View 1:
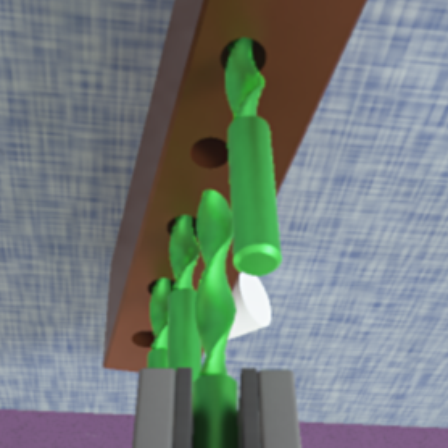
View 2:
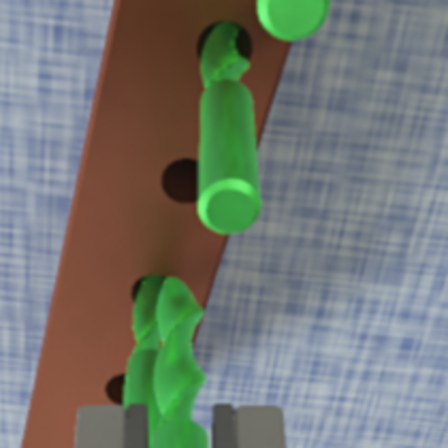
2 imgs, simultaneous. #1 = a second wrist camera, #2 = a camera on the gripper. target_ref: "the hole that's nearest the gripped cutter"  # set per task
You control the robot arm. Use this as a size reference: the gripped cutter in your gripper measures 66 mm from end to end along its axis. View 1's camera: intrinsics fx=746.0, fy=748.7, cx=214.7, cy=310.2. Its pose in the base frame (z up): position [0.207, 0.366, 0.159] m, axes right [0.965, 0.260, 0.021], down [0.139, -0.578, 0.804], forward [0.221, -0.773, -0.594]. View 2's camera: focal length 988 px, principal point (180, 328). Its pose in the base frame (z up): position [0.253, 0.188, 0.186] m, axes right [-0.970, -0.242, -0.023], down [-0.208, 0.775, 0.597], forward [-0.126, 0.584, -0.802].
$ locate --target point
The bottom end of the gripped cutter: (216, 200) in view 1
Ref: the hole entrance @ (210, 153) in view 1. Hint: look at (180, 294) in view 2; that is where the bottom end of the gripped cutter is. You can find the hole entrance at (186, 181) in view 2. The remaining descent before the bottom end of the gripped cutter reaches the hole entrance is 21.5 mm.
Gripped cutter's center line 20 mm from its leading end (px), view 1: (215, 293)
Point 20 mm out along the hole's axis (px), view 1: (212, 224)
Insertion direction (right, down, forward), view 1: [-0.02, -0.80, 0.59]
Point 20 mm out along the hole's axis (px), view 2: (184, 245)
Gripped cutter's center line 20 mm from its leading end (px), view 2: (180, 365)
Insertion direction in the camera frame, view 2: [0.02, -0.60, 0.80]
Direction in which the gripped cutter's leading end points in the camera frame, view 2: [0.00, -0.52, 0.86]
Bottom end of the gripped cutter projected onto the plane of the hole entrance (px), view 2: (183, 222)
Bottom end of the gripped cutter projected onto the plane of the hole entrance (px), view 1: (214, 123)
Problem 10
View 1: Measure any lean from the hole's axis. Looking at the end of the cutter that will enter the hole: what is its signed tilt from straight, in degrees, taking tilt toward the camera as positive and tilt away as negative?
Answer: 6°
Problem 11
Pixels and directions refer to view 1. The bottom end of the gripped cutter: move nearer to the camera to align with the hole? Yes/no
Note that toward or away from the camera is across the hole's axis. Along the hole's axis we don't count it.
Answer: No
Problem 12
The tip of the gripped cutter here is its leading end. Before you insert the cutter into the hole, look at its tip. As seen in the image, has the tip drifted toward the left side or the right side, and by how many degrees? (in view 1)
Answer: The right side, 2 degrees
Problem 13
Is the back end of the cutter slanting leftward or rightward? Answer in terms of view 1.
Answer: It slants leftward.
